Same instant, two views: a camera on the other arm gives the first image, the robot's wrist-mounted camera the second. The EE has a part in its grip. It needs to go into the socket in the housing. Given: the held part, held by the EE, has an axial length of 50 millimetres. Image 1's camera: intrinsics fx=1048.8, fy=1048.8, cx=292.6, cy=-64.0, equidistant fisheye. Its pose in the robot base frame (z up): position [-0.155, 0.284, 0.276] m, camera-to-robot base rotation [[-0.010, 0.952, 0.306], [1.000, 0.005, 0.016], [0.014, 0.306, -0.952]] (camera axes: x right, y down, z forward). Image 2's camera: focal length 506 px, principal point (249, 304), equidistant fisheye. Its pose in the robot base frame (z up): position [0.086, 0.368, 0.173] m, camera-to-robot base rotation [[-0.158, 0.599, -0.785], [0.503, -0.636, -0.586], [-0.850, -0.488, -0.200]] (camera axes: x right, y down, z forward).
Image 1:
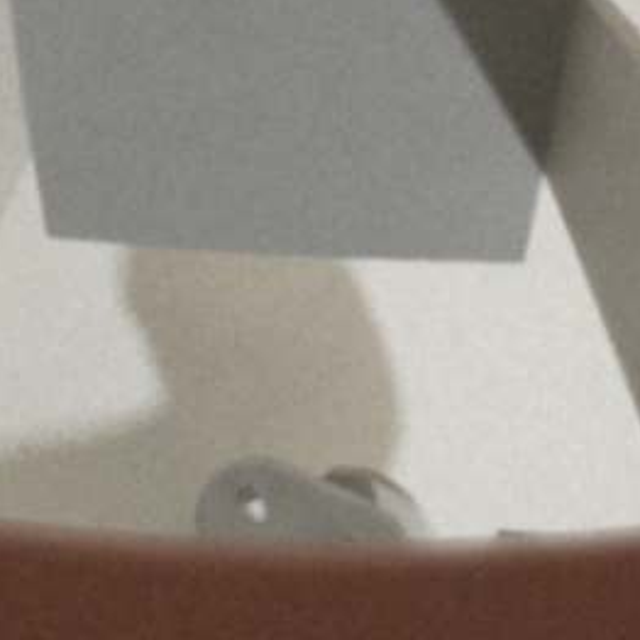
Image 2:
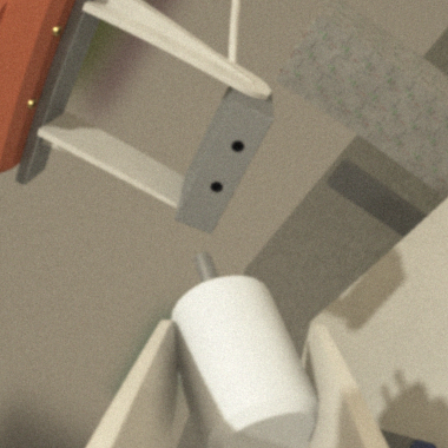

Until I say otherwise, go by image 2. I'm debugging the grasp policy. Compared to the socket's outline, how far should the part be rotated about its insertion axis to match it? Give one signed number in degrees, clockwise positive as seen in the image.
24°
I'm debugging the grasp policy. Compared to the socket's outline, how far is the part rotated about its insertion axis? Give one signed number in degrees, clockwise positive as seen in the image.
-24°
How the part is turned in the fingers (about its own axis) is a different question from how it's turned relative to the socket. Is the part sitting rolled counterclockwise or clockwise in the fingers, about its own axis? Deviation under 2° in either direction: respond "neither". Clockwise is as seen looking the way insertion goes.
neither
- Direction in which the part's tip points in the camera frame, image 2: [-0.31, -0.73, 0.61]
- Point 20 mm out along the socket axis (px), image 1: (309, 315)
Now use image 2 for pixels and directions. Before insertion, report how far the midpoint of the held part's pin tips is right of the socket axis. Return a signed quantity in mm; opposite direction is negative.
-3.3
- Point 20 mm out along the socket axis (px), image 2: (224, 193)
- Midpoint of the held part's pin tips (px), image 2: (202, 283)
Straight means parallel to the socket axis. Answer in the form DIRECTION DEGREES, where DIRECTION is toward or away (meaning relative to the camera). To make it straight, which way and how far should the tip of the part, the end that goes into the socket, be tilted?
away 5
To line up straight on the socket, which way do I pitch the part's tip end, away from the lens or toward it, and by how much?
Away from the lens, 5°
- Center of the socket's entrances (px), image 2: (226, 167)
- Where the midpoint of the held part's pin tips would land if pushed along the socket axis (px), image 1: (309, 224)
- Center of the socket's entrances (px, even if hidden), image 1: (313, 206)
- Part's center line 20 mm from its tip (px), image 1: (302, 538)
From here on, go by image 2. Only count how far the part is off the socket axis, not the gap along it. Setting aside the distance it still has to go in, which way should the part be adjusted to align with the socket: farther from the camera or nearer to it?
Farther
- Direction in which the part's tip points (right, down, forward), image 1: [-0.03, -0.67, -0.74]
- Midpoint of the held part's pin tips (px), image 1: (299, 519)
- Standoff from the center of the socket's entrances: 68.8 mm
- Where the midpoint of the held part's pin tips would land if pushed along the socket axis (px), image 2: (218, 164)
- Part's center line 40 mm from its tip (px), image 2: (249, 415)
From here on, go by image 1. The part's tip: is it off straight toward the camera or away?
Toward, by 20°.
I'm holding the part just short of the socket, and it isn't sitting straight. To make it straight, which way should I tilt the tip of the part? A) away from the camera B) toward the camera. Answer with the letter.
A
